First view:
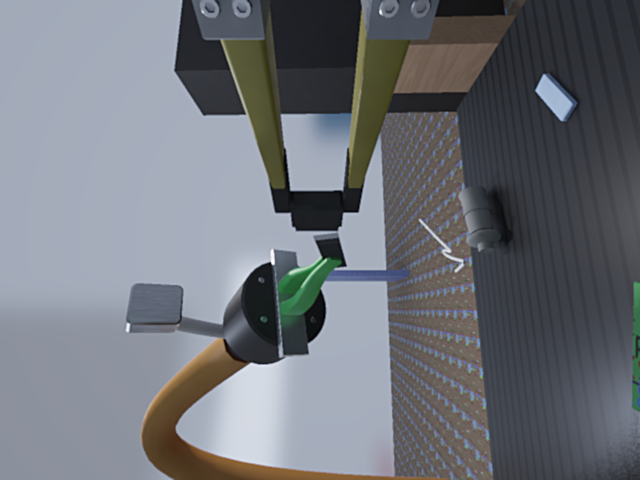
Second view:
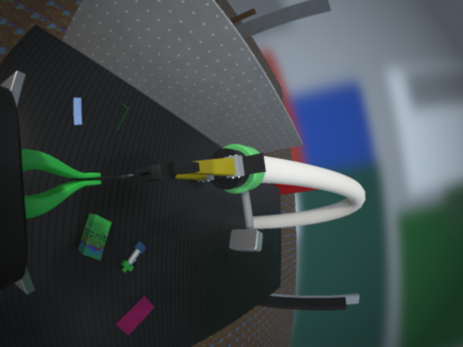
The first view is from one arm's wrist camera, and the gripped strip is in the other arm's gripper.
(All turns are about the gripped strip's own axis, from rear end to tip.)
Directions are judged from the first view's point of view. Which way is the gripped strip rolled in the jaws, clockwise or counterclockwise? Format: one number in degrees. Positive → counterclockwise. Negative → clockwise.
-7
